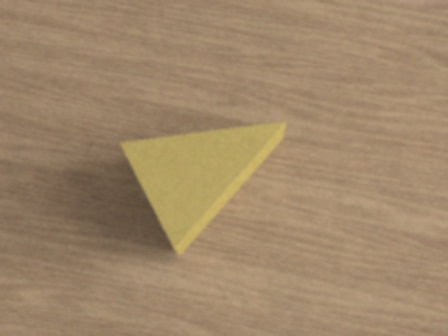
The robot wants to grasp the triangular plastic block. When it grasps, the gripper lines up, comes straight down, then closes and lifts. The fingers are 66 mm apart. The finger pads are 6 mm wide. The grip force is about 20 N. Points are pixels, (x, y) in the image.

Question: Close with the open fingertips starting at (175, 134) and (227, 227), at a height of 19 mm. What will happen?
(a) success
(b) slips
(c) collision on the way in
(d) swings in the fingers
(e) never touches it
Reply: a
